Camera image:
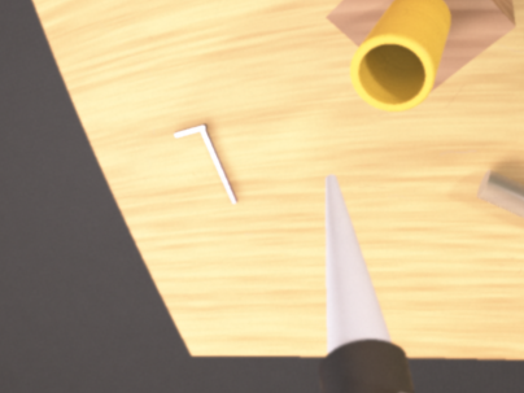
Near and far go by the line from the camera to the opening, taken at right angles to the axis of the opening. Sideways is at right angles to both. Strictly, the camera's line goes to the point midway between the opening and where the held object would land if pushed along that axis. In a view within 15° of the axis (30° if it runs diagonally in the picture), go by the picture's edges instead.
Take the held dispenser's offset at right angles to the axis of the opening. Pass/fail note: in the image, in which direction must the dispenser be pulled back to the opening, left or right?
Right
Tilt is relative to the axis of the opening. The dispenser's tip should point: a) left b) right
b
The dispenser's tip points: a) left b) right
a
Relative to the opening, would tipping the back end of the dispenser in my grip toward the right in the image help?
No
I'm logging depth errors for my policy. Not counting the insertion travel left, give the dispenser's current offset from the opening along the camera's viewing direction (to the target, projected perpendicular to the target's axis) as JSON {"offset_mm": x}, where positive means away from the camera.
{"offset_mm": 25.5}
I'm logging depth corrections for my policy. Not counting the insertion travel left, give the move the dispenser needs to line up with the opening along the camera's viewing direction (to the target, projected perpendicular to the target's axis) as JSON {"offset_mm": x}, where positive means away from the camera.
{"offset_mm": -25.5}
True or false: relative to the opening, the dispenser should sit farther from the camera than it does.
False
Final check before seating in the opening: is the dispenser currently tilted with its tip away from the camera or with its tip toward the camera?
It is tilted with its tip 6° toward the camera.
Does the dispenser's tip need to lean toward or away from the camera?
It needs to lean away from the camera.
